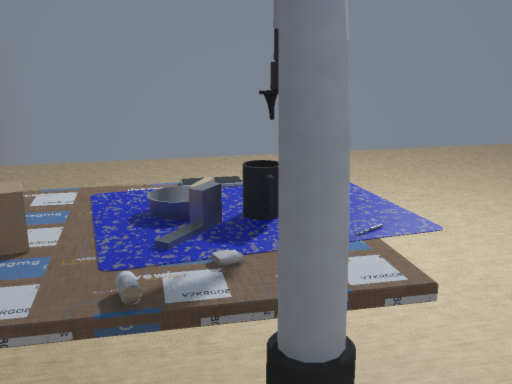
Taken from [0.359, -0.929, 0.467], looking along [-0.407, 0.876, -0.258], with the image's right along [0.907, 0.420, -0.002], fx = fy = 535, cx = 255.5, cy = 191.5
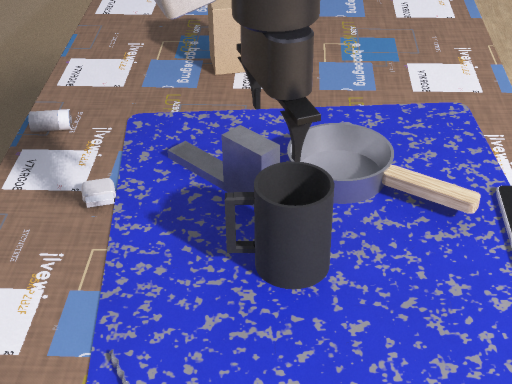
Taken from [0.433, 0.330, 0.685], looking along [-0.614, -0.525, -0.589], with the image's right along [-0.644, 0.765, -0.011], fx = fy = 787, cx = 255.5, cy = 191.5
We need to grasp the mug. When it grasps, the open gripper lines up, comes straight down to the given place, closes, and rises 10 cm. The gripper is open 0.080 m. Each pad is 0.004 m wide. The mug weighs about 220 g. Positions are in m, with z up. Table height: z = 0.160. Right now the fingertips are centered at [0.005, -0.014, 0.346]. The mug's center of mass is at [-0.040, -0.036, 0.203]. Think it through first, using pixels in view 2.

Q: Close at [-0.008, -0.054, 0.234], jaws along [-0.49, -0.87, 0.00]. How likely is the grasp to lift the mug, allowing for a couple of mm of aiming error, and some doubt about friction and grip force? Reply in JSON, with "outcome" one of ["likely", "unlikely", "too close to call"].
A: Open fingertips: [236, 190] and [266, 238]
Their height above the table: 0.074 m
Way in: clear.
The fingers overlap it by 0.013 m from their tips.
Width at the pads: 0.012 m
Once gripped, the pads press on it about 5° from head-on.
Weight: about 220 g
Center of mass: [286, 230], 0.039 m horizontally from the middle of where it's gripped
The pads can hold that.
Answer: {"outcome": "likely"}
